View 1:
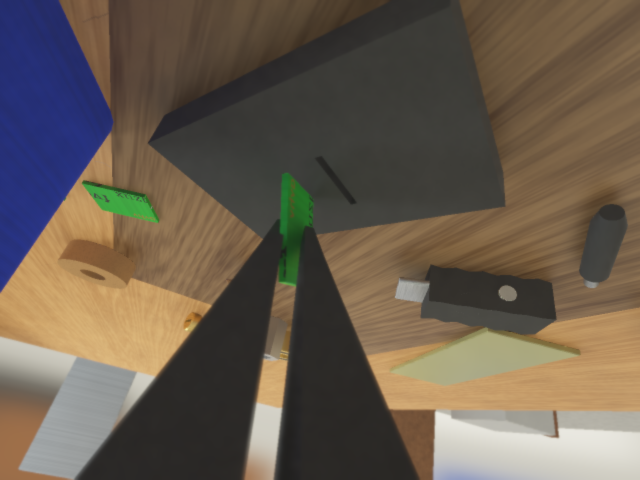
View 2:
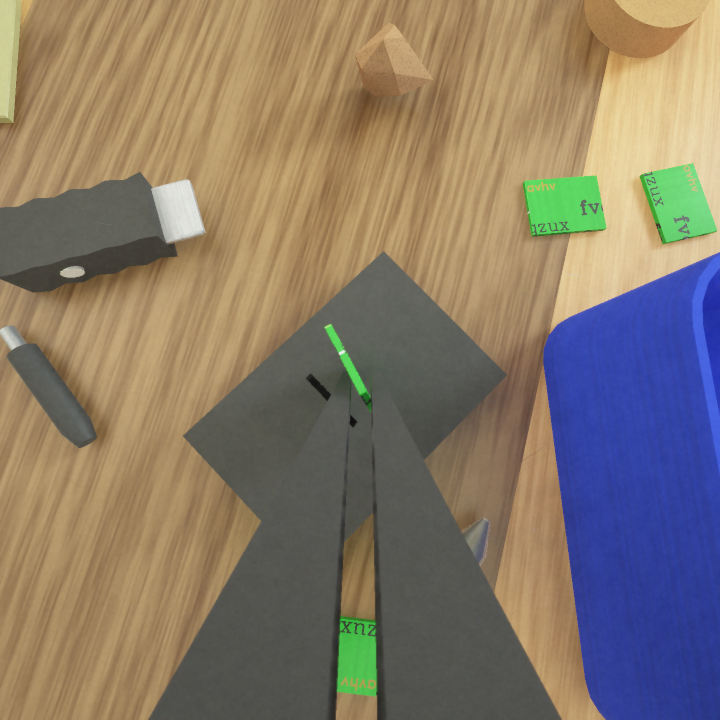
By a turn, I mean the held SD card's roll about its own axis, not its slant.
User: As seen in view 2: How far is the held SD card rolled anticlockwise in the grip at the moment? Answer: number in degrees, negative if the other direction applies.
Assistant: 27
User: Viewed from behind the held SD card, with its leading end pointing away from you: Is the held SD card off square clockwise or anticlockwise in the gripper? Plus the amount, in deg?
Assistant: 27° anticlockwise
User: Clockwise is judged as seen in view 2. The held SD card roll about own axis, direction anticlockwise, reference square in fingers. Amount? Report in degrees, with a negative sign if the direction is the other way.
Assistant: 27
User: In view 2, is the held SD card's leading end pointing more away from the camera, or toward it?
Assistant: away
